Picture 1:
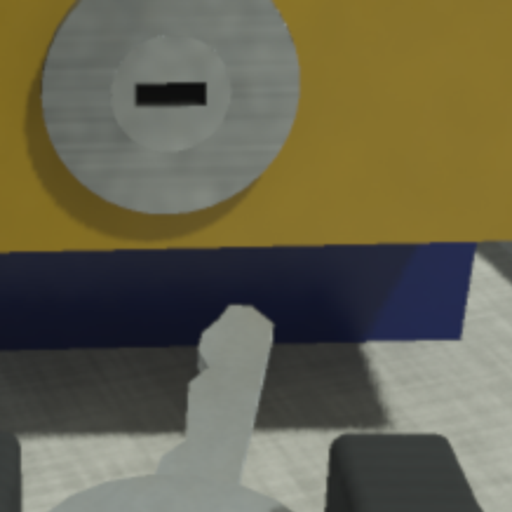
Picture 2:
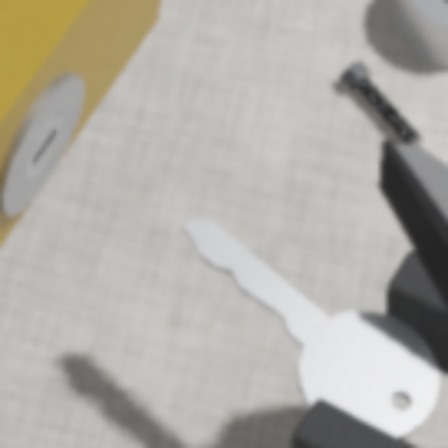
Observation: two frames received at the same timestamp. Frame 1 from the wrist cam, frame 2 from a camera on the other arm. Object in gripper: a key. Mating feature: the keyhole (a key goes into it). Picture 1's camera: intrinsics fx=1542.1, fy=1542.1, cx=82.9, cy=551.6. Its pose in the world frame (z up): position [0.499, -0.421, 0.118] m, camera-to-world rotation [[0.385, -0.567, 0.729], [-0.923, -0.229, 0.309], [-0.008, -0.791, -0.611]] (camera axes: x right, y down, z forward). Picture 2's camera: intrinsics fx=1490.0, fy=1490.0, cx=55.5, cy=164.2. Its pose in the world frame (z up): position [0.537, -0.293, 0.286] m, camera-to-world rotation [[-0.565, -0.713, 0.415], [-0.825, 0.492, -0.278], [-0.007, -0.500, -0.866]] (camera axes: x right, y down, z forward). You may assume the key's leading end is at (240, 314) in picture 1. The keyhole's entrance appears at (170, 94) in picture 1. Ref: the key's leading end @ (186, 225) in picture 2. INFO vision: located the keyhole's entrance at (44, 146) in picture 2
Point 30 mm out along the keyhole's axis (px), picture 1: (196, 215)
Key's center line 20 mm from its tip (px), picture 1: (212, 422)
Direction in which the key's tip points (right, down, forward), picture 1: [0.20, -0.60, 0.77]
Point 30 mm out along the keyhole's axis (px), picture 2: (190, 222)
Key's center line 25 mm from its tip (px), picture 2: (290, 312)
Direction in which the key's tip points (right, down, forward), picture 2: [-0.71, -0.61, 0.35]
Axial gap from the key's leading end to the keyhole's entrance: 27 mm
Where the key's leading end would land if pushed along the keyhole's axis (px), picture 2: (59, 159)
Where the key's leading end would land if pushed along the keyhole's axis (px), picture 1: (212, 196)

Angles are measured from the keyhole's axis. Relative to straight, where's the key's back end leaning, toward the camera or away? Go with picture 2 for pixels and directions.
It's leaning toward the camera.

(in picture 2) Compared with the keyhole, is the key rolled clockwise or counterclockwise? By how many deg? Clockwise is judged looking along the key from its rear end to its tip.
0.0°

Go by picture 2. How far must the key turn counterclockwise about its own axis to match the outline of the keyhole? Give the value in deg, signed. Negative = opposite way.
0.0

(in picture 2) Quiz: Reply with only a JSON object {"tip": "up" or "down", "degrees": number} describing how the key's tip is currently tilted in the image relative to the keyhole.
{"tip": "up", "degrees": 12.3}

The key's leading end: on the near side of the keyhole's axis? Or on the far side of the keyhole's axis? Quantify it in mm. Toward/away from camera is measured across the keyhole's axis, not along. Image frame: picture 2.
Far side, 13 mm

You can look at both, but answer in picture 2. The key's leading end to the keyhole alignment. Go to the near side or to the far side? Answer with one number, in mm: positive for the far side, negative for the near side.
-13

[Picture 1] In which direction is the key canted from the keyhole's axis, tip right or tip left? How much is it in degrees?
Right, 13.3°
